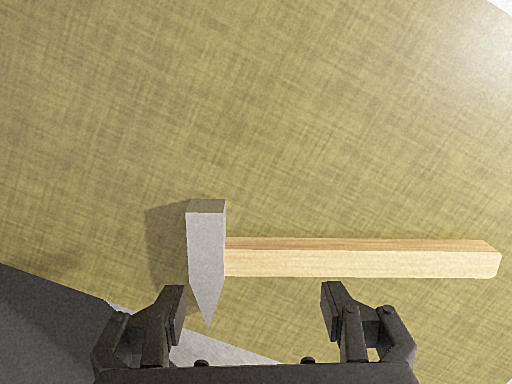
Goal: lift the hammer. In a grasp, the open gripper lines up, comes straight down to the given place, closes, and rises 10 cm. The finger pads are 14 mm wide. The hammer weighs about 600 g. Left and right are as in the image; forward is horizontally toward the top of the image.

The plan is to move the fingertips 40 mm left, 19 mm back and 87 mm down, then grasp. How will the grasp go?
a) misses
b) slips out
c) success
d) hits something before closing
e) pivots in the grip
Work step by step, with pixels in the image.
Open fingertips: (153, 243) and (241, 241)
Their height above the table: 36 mm
Way in: clear.
Between the pads: nothing. They close 8 mm short of it.
Answer: a

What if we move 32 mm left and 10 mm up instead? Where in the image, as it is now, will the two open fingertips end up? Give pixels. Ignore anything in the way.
(112, 311) and (255, 308)

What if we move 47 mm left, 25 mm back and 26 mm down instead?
(115, 304) and (228, 301)
